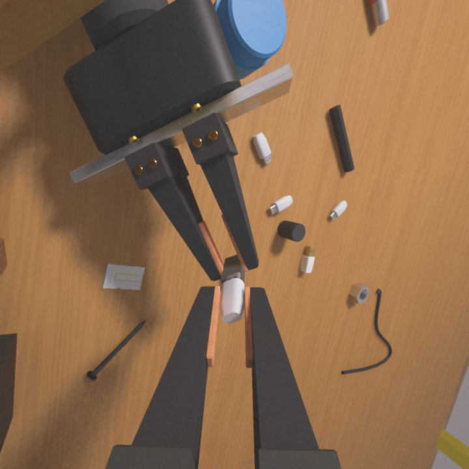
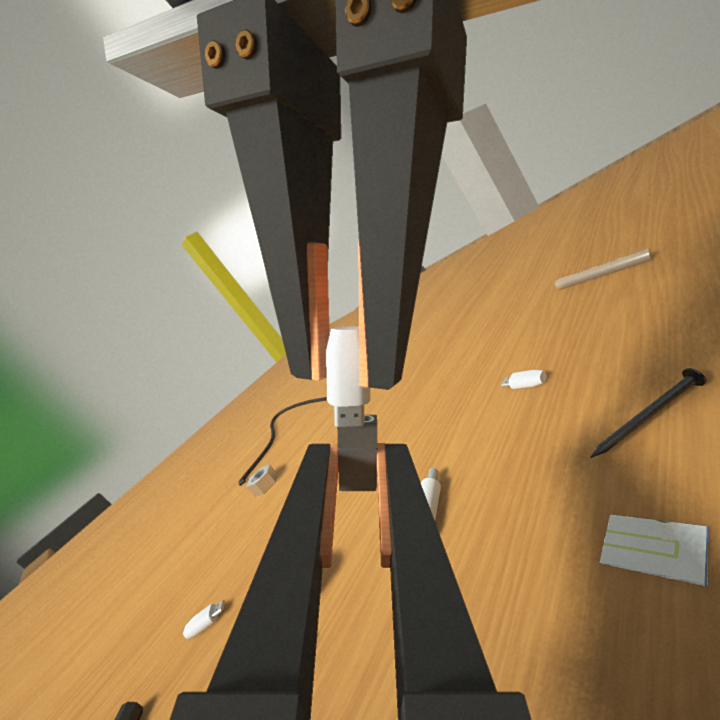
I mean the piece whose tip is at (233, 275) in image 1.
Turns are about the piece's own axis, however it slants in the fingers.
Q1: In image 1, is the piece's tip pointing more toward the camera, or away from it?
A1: away
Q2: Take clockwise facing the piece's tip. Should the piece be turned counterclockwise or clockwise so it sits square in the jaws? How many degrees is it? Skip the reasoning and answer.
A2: counterclockwise, 29 degrees
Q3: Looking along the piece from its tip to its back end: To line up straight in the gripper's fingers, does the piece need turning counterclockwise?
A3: yes
